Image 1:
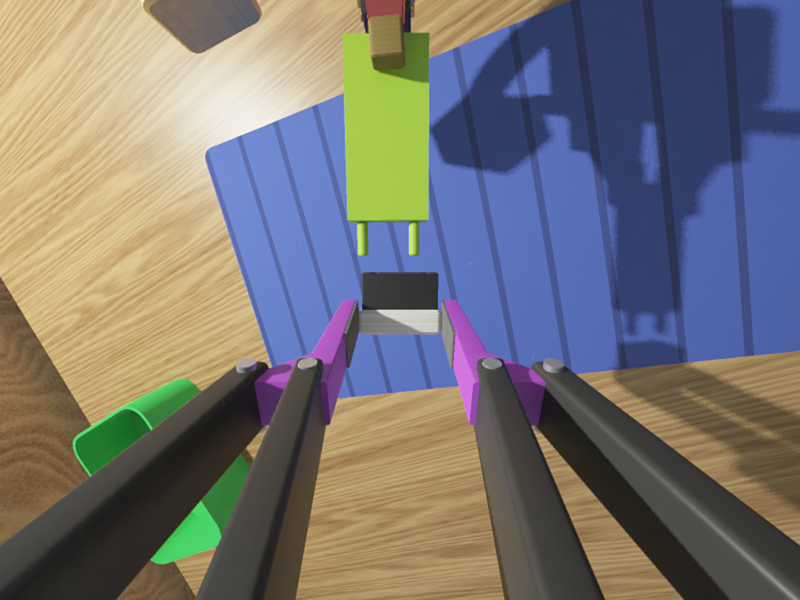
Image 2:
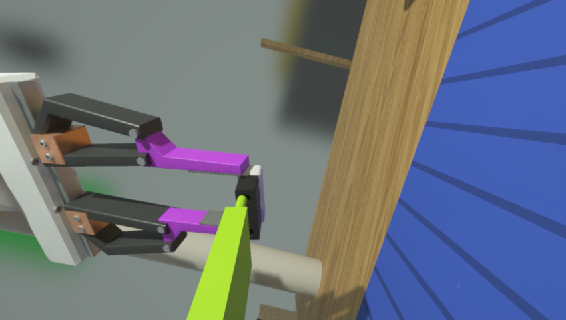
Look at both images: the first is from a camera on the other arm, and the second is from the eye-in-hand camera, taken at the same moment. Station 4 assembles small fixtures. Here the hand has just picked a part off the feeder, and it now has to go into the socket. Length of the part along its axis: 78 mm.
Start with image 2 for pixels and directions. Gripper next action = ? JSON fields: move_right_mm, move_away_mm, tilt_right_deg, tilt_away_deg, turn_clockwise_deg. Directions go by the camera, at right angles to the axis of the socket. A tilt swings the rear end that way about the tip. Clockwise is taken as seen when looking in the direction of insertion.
{"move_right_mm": 1.5, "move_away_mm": 4.2, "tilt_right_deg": 0, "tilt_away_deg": 0, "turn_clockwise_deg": -1}

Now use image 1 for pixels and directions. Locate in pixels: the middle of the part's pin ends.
[388, 255]

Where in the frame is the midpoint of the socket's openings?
[400, 272]

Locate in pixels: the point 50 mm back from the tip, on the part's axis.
[387, 121]

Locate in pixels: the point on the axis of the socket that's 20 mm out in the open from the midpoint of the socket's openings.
[400, 221]

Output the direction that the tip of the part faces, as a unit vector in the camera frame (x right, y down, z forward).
[0.01, 0.99, 0.14]

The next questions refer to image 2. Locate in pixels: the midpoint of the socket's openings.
[247, 216]

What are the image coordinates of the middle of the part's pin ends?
[244, 217]

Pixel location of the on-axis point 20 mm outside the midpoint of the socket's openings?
[241, 245]

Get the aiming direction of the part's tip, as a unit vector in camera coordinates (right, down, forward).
[0.00, -0.41, 0.91]

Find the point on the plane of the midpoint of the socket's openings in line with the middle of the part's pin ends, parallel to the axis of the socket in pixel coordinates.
[246, 208]

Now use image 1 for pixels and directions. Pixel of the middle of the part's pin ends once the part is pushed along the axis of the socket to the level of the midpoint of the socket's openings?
[388, 273]

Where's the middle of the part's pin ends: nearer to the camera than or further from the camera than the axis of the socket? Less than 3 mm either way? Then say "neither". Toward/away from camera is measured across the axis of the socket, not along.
neither

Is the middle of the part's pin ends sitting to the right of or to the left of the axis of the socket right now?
Left

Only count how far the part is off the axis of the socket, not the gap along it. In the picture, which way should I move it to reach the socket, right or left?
right
